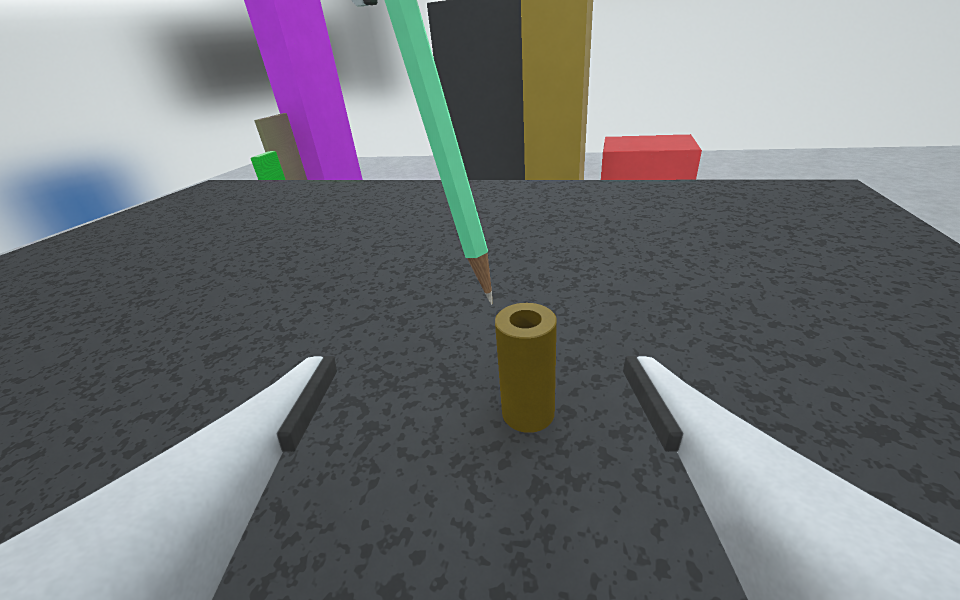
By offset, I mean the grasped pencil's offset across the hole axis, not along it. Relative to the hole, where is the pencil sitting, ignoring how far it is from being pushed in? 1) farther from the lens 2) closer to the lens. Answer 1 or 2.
1

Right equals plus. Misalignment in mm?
-12.9 mm

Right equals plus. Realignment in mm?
12.9 mm

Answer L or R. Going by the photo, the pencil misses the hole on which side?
L

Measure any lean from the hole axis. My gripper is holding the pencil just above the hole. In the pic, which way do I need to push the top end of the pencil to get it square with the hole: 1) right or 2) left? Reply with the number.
1

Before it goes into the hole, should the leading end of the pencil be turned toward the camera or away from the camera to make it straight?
away

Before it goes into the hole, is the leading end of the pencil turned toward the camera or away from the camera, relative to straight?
toward
